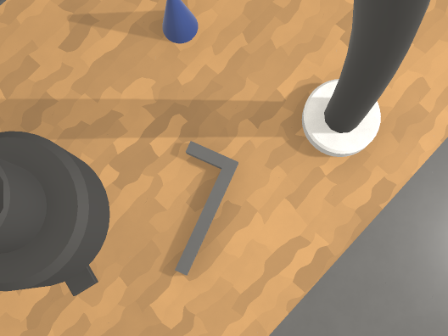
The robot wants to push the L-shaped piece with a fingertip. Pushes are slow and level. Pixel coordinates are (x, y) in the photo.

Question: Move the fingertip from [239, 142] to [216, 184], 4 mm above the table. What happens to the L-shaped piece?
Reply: It slides along with almost no turn.
